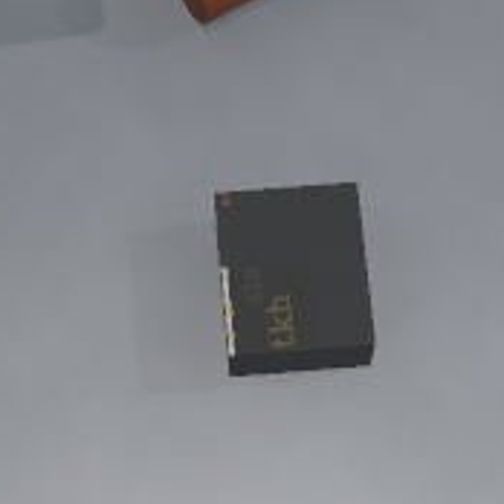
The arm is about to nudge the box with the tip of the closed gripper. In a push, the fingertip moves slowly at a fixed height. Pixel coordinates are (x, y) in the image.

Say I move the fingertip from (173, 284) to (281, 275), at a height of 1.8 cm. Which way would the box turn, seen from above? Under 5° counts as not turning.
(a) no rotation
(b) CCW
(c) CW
a
